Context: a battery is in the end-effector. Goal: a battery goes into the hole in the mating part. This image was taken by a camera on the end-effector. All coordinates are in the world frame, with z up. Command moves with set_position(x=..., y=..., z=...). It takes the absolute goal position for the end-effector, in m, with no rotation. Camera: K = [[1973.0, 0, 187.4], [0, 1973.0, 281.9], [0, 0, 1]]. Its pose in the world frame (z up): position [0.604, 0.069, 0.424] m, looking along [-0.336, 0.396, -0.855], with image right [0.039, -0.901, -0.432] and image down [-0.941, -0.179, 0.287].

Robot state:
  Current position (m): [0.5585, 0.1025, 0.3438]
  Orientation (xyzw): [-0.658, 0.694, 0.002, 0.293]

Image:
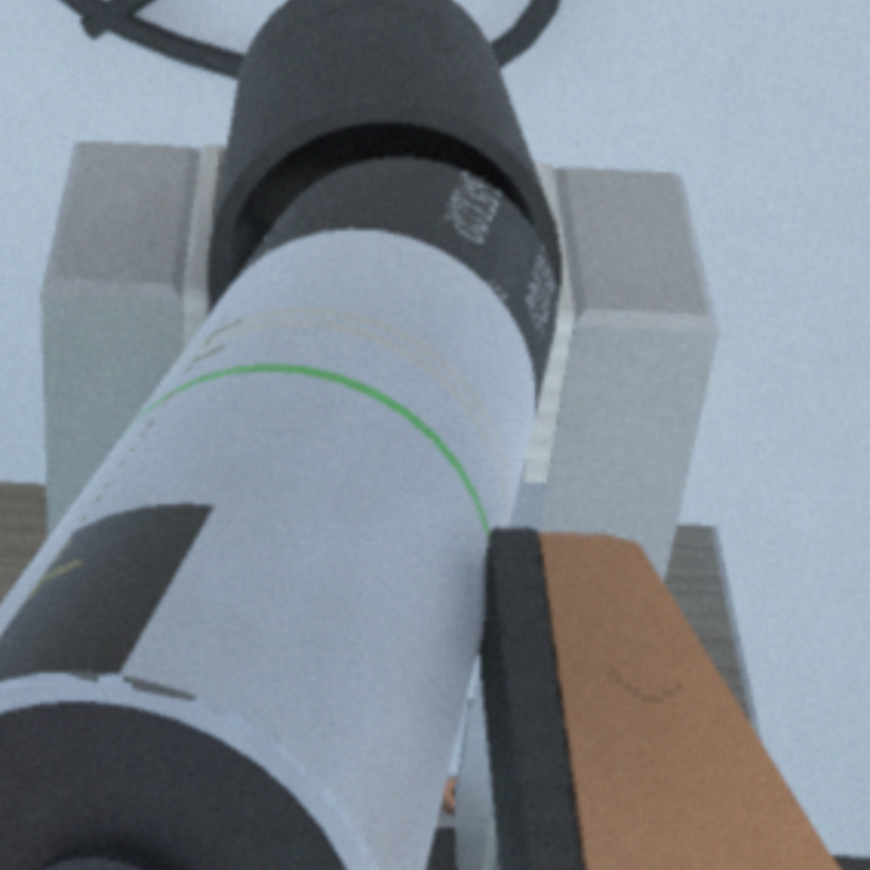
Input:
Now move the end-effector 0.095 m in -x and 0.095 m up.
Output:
set_position(x=0.4635, y=0.1025, z=0.4388)

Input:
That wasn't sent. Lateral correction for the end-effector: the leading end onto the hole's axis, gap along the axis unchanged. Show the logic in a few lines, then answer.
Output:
Now at [0.5585, 0.1025, 0.3438]
Move by [-0.0019, 0.0010, 0.0004]
x: 0.5585 - 0.0019 = 0.5566
y: 0.1025 + 0.0010 = 0.1035
z: 0.3438 + 0.0004 = 0.3442
Answer: set_position(x=0.5566, y=0.1035, z=0.3442)
